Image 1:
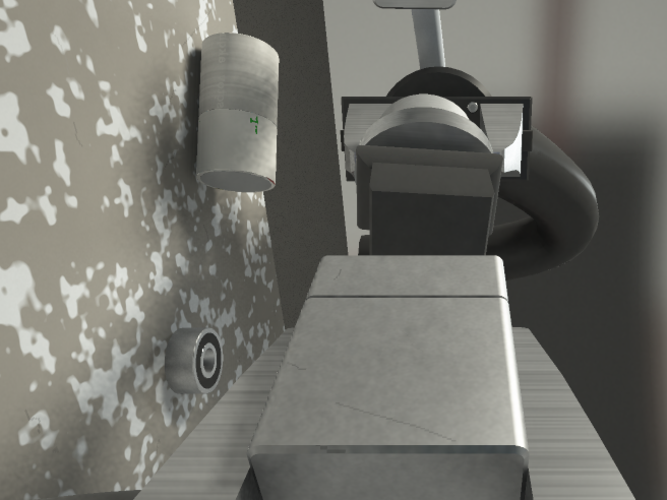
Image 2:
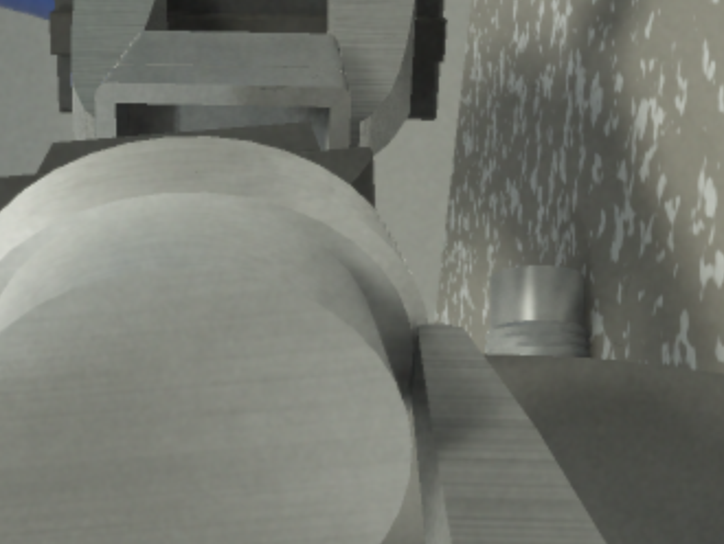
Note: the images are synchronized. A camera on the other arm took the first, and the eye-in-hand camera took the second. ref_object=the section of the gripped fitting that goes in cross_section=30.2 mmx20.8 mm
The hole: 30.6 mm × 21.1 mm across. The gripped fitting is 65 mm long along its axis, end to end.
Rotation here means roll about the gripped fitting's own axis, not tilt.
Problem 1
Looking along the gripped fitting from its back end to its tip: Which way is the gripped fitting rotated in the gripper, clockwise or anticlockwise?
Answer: anticlockwise
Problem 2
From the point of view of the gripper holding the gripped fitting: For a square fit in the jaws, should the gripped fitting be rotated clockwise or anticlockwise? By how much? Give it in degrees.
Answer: clockwise, 5 degrees
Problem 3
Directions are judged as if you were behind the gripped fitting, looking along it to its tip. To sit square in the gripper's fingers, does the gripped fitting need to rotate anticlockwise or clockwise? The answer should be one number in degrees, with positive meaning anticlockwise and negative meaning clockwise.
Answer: -5
